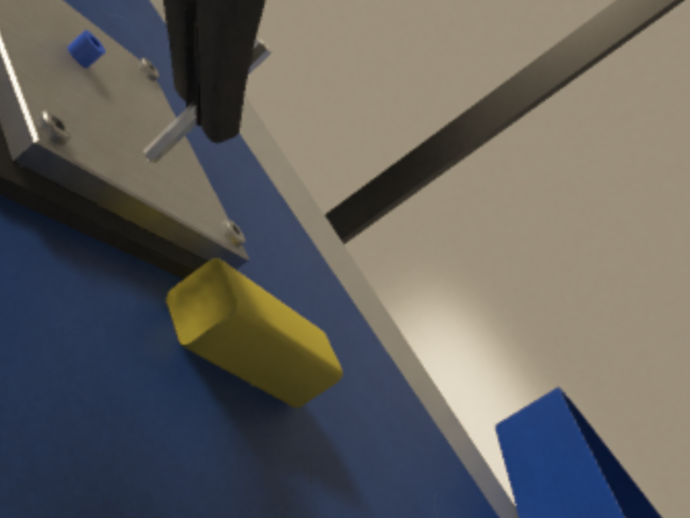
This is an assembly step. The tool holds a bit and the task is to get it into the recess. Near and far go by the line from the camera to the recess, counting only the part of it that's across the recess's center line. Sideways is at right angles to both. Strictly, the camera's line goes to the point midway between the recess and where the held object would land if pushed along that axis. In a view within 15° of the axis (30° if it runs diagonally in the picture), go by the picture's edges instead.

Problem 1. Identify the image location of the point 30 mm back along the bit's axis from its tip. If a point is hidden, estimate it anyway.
(258, 52)
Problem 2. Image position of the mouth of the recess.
(95, 41)
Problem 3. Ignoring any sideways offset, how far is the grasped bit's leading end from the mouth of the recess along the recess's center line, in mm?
0.3 mm
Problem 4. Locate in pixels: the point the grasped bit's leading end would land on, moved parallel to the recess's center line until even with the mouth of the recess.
(148, 158)
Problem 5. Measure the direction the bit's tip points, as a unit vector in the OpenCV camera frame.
[-0.71, 0.64, 0.31]
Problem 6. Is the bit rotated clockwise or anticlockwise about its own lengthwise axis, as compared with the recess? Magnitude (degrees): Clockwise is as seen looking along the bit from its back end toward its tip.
Unclear from this view: probably between 8 degrees clockwise and 44 degrees anticlockwise. A closer look or another angle would help.
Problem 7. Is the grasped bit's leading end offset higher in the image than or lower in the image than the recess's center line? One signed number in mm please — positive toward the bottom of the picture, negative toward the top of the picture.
25.6
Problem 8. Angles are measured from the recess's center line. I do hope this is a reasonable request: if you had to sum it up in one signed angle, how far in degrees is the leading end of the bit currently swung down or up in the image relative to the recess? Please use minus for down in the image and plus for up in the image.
-4°
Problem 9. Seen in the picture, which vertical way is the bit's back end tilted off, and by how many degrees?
Up, 4°
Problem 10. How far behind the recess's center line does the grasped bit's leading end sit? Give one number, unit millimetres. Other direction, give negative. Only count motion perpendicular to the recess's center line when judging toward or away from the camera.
-28.3
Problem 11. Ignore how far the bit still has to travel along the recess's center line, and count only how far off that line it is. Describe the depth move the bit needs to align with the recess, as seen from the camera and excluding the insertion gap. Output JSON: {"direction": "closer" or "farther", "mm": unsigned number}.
{"direction": "farther", "mm": 28.3}
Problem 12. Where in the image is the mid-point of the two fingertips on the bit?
(206, 111)
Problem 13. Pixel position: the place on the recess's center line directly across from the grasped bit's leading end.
(95, 40)
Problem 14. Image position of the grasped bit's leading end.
(149, 157)
